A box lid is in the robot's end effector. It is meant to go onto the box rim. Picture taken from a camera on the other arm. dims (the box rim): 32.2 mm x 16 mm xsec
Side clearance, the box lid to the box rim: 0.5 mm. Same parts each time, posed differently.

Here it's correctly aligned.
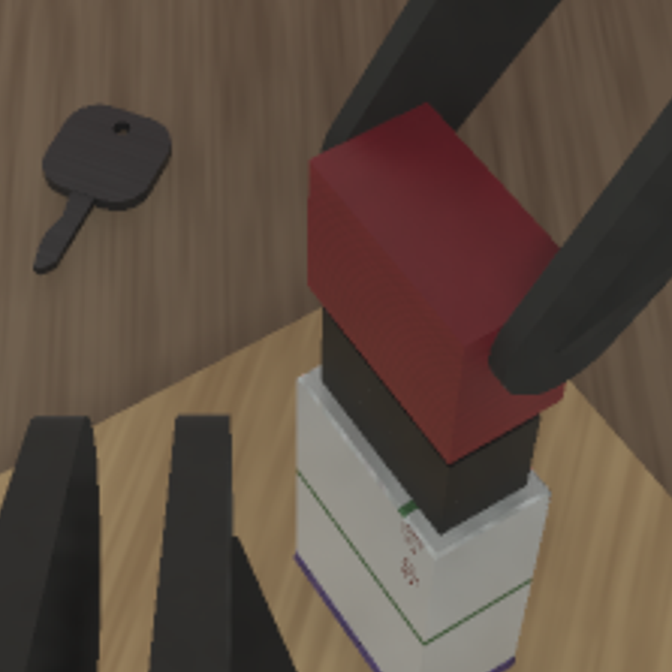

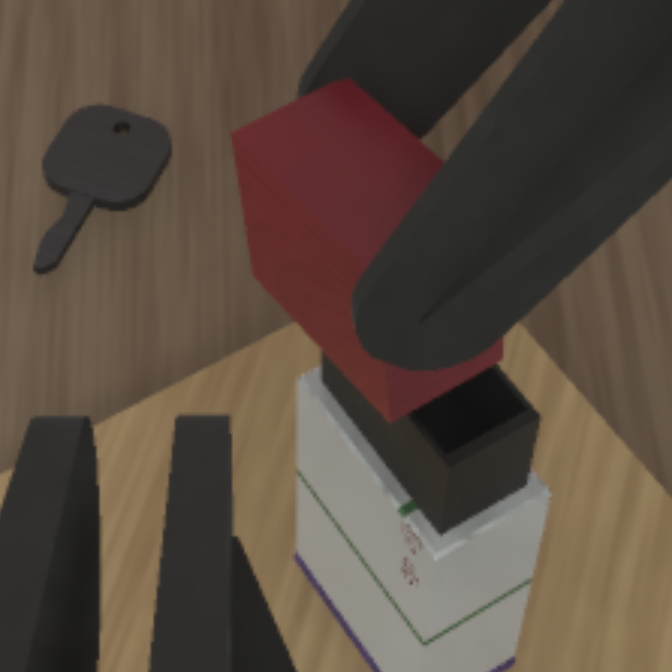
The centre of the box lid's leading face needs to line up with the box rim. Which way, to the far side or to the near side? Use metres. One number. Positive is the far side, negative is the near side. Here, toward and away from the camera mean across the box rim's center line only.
-0.0035
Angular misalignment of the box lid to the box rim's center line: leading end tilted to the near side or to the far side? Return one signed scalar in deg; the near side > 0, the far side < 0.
7.6
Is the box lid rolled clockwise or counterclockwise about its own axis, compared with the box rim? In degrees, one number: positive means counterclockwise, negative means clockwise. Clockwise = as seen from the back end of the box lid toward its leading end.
0.8
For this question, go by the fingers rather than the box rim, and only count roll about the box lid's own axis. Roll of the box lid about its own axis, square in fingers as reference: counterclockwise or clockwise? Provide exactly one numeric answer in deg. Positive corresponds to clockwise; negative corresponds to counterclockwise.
-23.5
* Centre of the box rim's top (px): [429, 360]

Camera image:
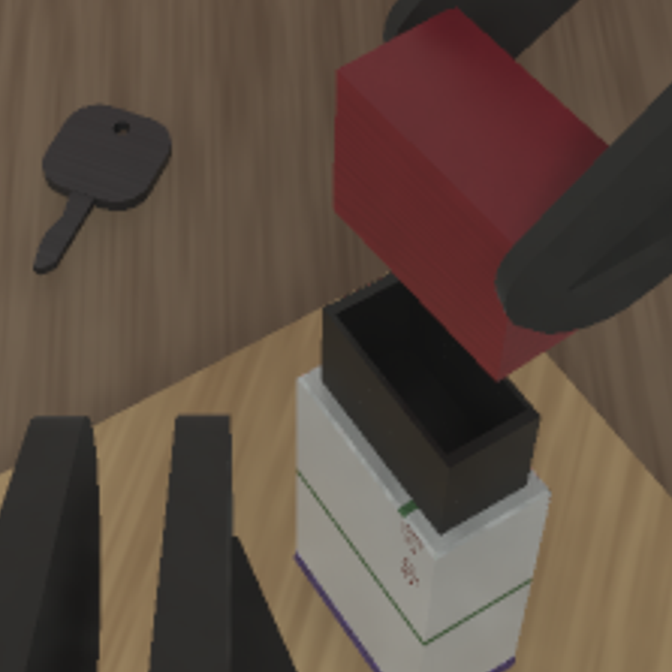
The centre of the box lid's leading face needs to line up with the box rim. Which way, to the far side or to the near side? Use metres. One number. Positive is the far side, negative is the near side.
-0.0033
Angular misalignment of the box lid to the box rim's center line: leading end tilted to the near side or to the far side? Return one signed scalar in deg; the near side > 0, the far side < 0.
0.0
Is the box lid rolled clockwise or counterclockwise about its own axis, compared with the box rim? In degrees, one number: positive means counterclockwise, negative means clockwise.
3.7
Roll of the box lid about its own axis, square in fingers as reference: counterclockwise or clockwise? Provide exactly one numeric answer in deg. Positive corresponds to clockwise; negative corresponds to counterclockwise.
-19.4
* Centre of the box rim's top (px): [429, 360]

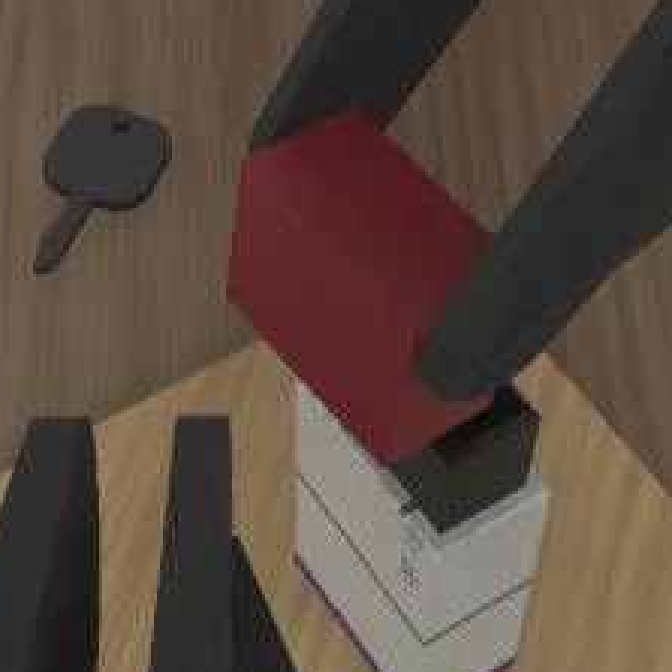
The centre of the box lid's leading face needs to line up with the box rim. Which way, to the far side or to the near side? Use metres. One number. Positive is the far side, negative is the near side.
0.0045
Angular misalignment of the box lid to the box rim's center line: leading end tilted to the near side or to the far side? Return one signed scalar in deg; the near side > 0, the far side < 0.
4.8
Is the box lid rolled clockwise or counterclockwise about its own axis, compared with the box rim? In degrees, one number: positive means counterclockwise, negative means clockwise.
5.2
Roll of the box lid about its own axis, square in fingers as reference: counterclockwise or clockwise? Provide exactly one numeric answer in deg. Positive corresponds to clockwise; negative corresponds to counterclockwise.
-5.1
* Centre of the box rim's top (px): [429, 360]

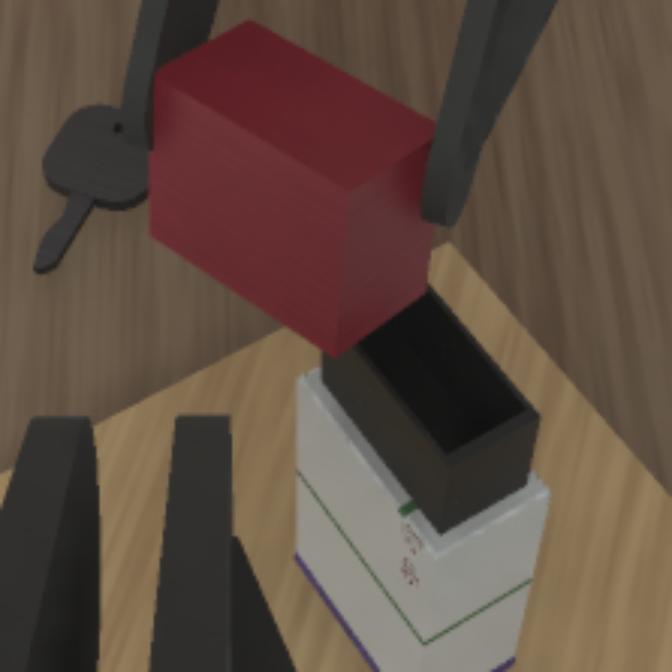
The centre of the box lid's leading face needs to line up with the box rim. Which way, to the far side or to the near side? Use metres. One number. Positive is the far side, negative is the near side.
-0.0063
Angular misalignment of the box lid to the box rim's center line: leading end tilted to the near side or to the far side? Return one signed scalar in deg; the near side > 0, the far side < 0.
12.8
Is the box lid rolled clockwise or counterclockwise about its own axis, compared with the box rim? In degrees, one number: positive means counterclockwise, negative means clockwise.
14.7
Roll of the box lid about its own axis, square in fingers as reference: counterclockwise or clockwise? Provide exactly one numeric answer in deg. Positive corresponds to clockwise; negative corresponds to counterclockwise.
23.3
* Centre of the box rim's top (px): [429, 360]
